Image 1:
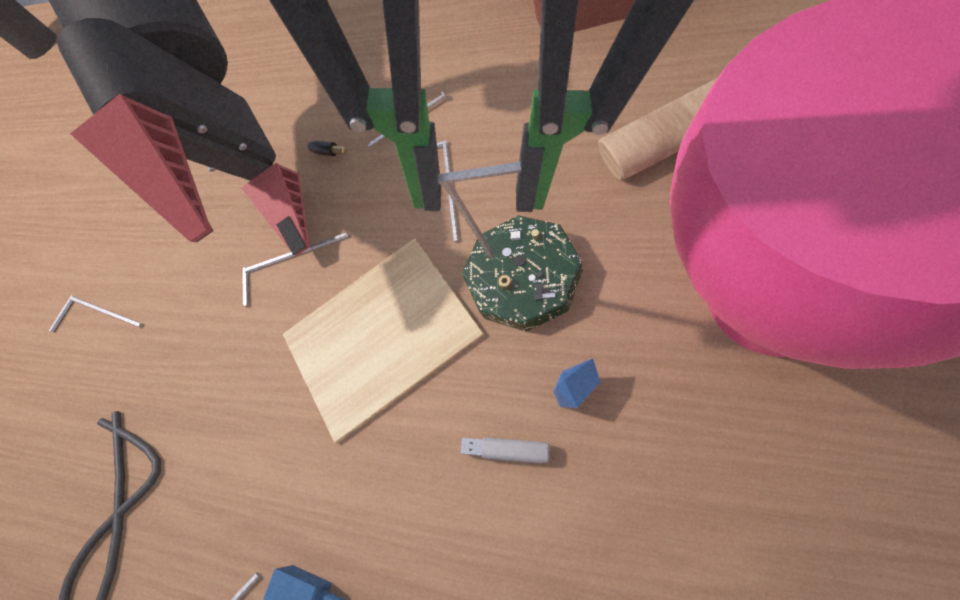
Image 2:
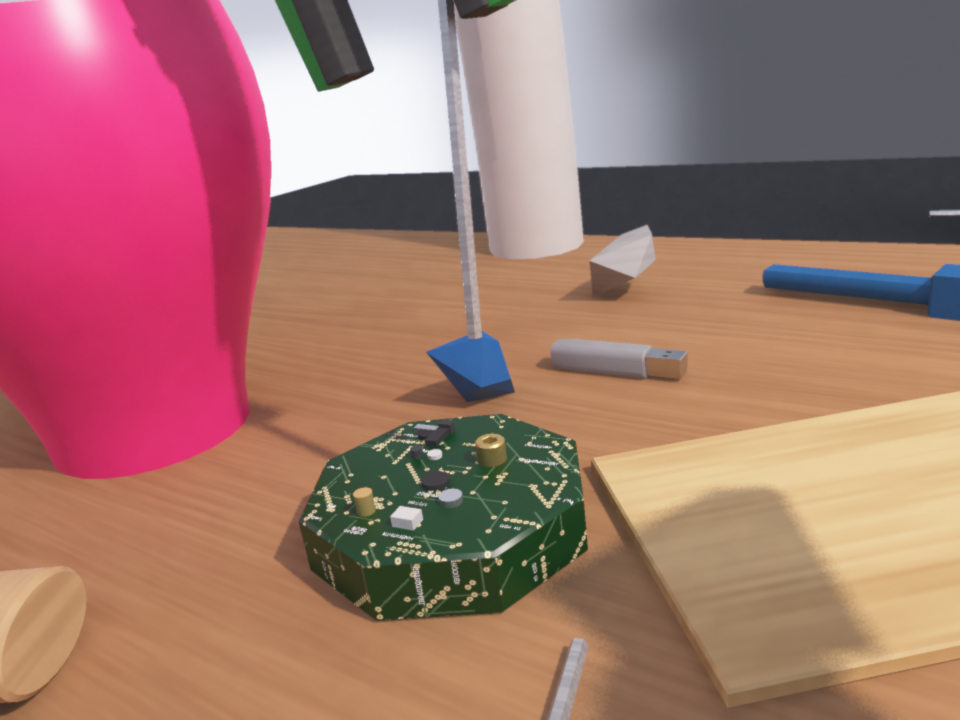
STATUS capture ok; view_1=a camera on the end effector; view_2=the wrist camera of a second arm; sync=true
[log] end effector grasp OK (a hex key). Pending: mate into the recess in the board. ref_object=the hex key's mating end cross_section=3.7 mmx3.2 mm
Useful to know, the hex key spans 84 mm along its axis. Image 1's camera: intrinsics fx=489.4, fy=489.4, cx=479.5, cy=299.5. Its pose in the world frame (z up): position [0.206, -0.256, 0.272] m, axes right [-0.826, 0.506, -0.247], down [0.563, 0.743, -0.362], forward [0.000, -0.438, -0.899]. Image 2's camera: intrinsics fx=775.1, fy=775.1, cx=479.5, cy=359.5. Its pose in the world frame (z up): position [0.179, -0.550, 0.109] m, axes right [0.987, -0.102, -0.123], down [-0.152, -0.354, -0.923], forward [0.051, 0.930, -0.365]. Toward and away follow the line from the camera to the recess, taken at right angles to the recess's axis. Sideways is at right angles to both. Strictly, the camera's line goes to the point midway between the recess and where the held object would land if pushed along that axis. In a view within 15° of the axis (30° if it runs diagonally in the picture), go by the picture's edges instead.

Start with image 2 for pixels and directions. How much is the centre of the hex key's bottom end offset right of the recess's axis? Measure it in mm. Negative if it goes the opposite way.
0
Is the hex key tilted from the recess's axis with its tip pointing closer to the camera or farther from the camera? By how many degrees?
6° closer
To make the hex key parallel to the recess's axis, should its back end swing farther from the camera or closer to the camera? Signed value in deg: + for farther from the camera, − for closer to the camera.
-6
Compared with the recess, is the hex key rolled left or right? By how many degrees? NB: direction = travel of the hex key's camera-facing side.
Hard to tell from this view: probably between 11° left and 18° right. A closer look or another angle would help.
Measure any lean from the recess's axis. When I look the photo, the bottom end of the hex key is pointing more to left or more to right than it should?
left
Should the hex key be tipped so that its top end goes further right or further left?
left
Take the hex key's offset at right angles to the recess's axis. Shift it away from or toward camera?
Away
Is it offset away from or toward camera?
Toward
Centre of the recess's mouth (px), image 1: [504, 280]
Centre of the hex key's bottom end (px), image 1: [492, 256]
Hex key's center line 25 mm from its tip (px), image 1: [480, 237]
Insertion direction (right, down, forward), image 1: [0.25, 0.36, 0.90]
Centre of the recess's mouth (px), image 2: [489, 439]
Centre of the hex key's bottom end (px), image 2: [475, 338]
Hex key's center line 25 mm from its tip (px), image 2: [465, 229]
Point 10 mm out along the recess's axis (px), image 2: [484, 403]
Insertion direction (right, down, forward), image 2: [0.12, 0.92, 0.37]
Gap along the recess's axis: 28 mm
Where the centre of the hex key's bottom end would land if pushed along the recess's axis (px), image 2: [489, 444]
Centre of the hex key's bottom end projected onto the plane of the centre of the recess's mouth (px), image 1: [502, 277]
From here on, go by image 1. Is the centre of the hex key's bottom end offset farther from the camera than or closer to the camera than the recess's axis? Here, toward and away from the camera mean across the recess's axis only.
Farther
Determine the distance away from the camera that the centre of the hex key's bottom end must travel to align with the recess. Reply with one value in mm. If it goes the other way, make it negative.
-2
